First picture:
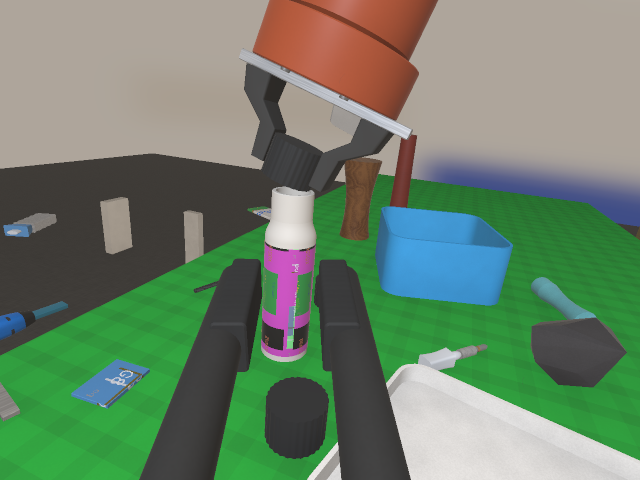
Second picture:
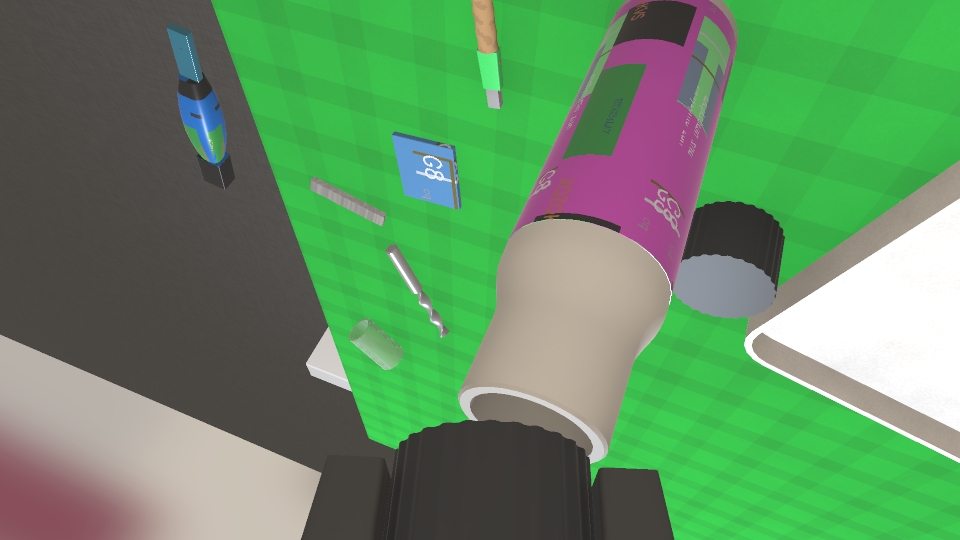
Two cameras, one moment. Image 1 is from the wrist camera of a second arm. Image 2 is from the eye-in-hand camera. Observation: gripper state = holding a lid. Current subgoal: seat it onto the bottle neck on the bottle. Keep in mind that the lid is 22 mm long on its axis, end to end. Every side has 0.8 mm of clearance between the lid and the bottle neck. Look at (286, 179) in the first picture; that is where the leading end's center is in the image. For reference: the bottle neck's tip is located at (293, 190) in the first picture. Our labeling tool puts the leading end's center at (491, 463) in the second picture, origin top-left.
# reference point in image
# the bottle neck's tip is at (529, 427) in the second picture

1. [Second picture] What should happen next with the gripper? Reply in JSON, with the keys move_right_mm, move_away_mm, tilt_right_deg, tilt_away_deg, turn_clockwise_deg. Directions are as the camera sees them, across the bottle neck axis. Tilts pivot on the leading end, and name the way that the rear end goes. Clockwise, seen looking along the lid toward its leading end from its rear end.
{"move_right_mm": 3.6, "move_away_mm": -3.0, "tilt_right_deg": -19, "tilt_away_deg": 6, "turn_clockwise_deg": 0}
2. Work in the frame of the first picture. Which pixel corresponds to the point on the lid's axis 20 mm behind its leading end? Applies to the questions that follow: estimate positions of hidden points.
(299, 147)
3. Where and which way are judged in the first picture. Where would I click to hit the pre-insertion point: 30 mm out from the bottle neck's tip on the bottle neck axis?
(296, 139)
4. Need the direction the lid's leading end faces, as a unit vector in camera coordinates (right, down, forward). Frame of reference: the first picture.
[-0.41, 0.85, 0.34]
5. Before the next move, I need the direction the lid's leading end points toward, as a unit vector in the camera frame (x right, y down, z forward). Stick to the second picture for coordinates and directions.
[0.05, -0.77, 0.63]
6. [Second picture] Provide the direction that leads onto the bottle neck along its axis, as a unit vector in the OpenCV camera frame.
[0.37, -0.76, 0.53]
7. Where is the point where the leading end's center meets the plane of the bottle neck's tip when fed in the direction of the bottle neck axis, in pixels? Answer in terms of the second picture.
(506, 425)
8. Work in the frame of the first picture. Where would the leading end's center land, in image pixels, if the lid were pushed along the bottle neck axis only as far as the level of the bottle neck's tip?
(285, 190)
